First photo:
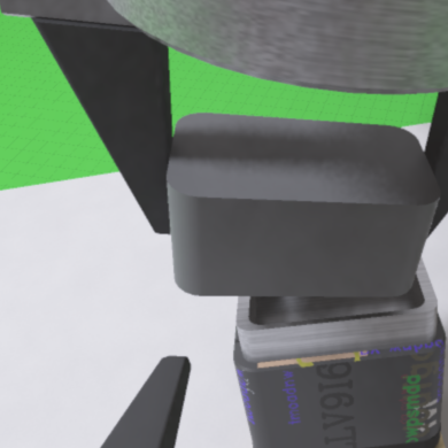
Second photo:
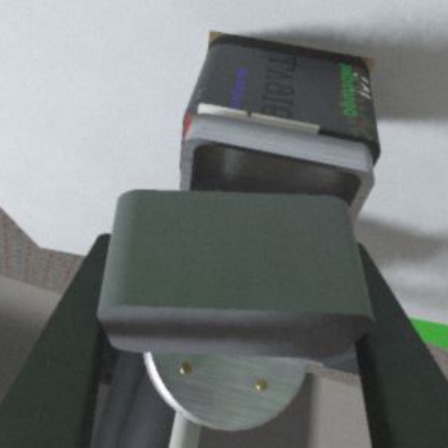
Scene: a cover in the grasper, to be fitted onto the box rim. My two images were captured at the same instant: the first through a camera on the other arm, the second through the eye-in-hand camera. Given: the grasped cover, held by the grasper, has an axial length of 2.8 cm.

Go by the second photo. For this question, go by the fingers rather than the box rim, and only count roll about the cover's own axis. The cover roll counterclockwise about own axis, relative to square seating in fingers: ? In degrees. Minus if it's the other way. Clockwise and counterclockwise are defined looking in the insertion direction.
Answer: 0.0
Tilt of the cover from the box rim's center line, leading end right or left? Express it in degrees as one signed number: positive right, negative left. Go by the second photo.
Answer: -10.1
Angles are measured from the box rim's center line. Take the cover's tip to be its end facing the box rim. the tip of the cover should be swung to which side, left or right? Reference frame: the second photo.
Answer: right
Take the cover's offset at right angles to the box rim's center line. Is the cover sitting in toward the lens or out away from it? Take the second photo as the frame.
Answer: out
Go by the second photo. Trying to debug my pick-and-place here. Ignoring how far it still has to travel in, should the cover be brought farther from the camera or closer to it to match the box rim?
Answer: Closer
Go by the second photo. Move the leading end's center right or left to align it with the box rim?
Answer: right
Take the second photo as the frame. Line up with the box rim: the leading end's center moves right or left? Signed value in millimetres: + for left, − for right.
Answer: -9.5
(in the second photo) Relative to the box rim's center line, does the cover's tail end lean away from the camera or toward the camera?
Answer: away
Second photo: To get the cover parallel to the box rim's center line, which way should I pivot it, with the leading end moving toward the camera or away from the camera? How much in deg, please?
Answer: away, 8.6 deg
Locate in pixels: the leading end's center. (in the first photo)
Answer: [295, 249]
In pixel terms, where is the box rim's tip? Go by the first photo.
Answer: [334, 286]
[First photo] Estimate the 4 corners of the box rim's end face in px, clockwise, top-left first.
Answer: [241, 266], [418, 248], [441, 310], [234, 332]
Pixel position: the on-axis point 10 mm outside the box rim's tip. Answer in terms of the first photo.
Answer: [332, 257]
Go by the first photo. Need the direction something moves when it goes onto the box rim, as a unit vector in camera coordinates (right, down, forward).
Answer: [0.04, 0.82, 0.56]
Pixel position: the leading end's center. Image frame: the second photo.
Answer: [229, 226]
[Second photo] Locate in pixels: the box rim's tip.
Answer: [269, 190]
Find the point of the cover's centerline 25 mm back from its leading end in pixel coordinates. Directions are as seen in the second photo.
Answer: [231, 320]
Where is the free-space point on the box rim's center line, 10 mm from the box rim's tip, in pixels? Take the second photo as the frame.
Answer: [266, 216]
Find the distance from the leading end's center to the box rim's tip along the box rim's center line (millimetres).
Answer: 14.9 mm
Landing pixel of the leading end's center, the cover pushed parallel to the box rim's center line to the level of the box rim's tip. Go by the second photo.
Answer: [236, 187]
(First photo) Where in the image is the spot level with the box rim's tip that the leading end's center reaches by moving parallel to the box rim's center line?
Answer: [301, 294]
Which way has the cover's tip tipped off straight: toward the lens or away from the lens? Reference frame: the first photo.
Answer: Away from the lens, by 8.0°.
